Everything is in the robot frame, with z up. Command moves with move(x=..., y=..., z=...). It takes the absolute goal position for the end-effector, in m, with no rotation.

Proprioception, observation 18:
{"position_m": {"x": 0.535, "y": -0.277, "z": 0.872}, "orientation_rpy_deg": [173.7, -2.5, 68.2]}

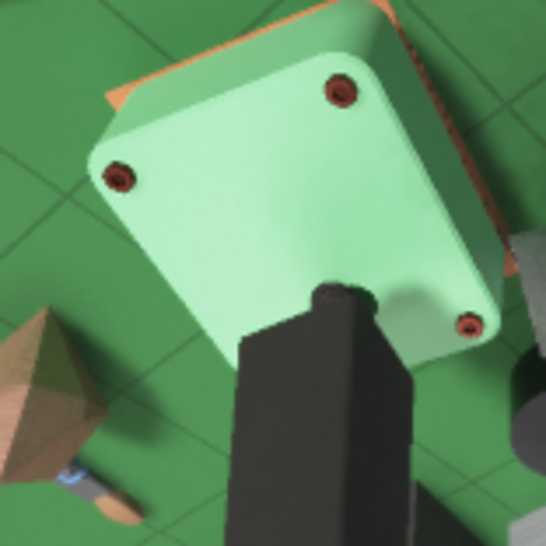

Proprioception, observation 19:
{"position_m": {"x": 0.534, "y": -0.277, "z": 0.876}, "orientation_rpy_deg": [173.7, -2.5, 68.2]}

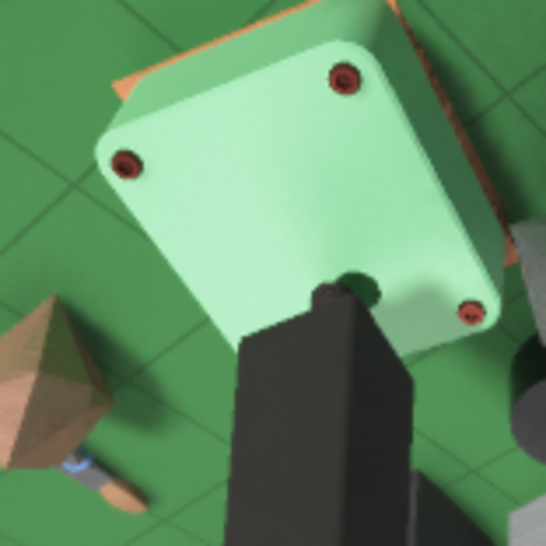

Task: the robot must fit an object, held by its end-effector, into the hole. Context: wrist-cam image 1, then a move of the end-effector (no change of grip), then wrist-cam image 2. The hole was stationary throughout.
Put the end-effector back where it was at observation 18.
move(x=0.535, y=-0.277, z=0.872)
